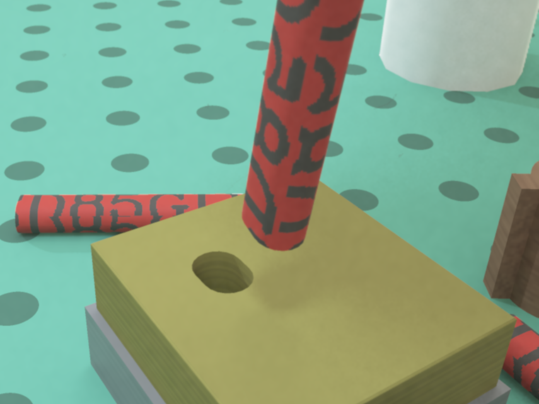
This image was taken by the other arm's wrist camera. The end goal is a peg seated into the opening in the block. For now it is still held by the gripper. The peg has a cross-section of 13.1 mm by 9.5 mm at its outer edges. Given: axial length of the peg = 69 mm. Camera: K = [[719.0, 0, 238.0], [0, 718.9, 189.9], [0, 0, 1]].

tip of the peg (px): (273, 224)
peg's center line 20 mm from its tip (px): (292, 130)
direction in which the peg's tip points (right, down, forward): [-0.12, 0.76, 0.63]
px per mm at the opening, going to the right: 4.9
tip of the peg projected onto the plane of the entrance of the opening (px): (267, 312)

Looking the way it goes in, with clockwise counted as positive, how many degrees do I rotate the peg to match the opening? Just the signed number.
-7

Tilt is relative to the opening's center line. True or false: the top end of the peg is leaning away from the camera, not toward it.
False

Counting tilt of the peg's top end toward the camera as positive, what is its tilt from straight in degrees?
8°

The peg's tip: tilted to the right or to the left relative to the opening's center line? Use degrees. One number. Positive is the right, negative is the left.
-5

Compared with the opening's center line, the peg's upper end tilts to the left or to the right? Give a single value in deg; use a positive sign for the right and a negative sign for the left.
+5

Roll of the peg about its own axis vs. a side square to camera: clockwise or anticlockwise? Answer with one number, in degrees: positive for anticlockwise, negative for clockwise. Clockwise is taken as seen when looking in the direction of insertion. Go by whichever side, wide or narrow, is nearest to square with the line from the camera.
+36

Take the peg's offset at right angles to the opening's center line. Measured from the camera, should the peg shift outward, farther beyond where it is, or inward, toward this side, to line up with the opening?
Outward

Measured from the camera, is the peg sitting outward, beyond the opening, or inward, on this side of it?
Inward
